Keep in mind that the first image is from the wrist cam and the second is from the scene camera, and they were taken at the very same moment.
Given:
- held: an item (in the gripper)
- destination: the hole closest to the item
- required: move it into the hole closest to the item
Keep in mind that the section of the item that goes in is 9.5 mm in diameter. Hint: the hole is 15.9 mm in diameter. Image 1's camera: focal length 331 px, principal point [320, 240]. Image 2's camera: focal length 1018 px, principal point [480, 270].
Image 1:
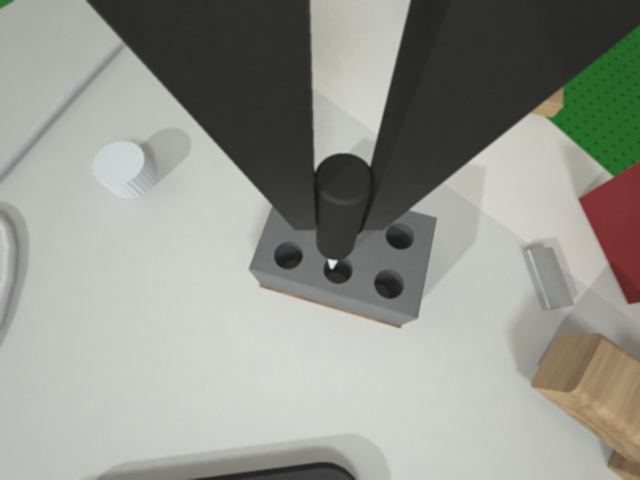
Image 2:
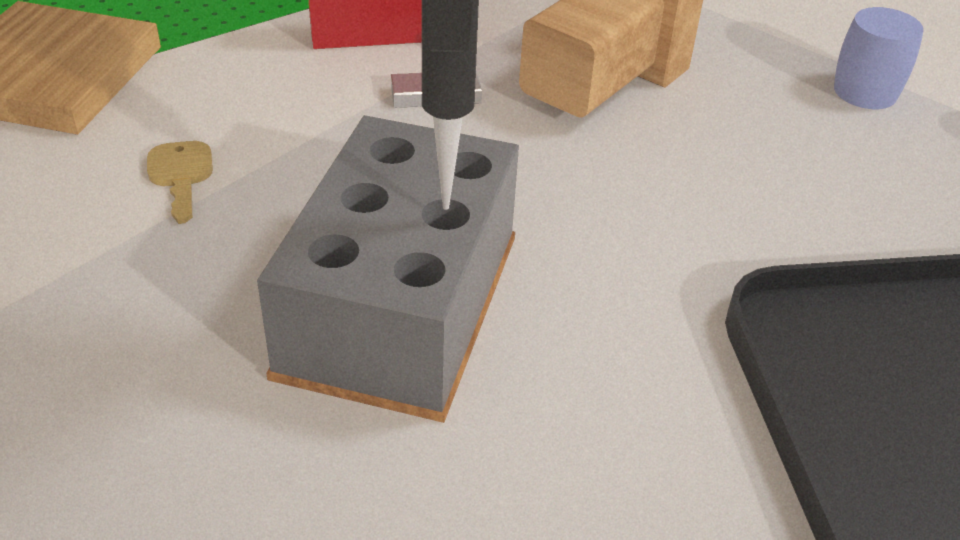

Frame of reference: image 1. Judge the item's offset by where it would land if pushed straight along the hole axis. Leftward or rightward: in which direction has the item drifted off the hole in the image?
Leftward
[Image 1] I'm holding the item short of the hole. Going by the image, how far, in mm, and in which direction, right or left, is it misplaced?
3 mm, left
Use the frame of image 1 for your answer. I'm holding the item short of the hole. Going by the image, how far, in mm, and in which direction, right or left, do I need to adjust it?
3 mm, right
